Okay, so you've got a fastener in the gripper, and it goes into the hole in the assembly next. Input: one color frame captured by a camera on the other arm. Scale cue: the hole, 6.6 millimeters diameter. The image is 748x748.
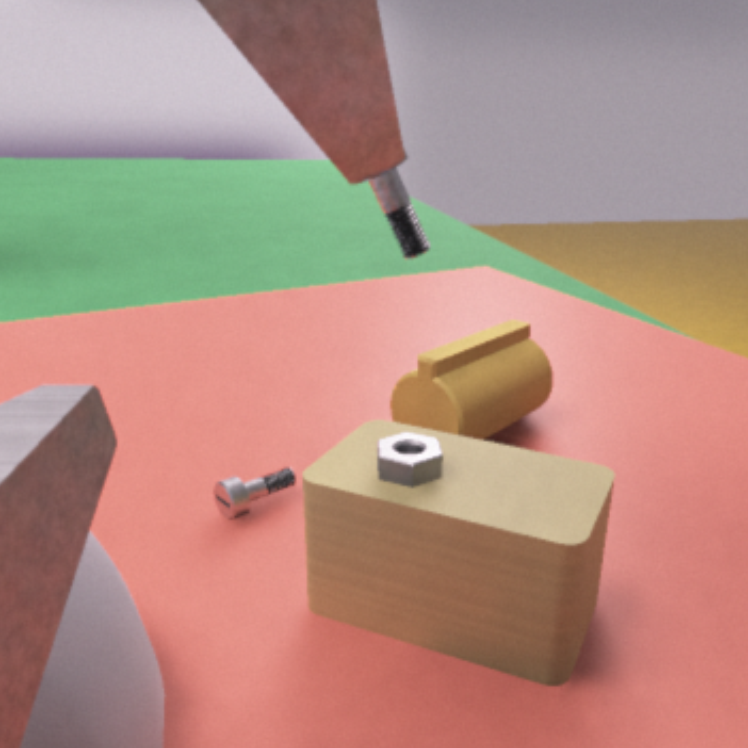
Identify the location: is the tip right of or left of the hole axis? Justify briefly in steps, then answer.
Tip at [417, 252], hole at [409, 447]
Gap along the axis ≈ 44.2 mm
Pushed straight in, it lands at [413, 452]
Its miss has a component of 3.8 px right
Scale that way ≈ 4.51 px/mm
Offset = 3.8 / 4.51 = 0.8 mm
So: right

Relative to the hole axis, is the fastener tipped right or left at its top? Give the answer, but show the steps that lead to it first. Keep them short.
Tip at [417, 252]
10 mm back along its center line: [396, 205]
If it were straight, that would be at [419, 200]
The difference has a component of 22.2 px left
At about 5.22 px/mm, that's 22.2 / 5.22 = 4.3 mm
Its top leans asin(4.3 / 10) = 25° that way, so its tip points right
So: left

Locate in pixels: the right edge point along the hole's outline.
[424, 447]

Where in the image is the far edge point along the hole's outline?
[409, 440]

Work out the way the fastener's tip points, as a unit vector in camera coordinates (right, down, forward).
[0.39, 0.80, 0.47]

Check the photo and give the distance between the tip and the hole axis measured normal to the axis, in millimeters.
2.9
